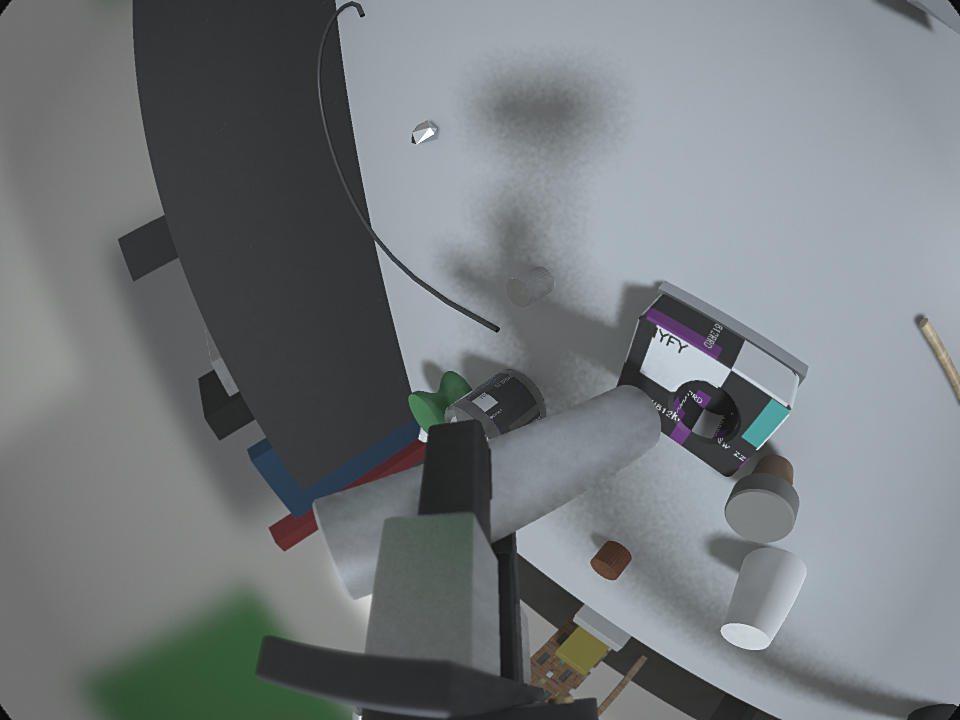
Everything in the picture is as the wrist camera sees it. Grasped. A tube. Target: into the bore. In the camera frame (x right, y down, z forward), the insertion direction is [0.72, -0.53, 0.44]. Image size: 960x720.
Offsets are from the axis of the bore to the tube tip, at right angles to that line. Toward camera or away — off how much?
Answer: 7 mm away from the camera.
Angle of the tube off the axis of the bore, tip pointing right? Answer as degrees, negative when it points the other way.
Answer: +14.1
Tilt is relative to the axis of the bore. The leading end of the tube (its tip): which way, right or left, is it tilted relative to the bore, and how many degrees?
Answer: Right, 14.1°
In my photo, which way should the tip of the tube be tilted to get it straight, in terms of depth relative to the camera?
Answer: Toward the camera
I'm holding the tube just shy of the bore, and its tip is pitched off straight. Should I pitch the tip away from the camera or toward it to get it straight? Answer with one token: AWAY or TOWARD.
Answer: TOWARD
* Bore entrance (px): (703, 413)
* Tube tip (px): (631, 420)
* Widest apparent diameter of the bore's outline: 71 px
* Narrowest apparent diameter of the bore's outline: 52 px
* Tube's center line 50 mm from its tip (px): (545, 465)
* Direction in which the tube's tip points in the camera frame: [0.86, -0.23, 0.46]
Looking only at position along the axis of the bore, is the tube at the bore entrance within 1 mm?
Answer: No
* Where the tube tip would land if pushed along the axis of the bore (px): (654, 390)
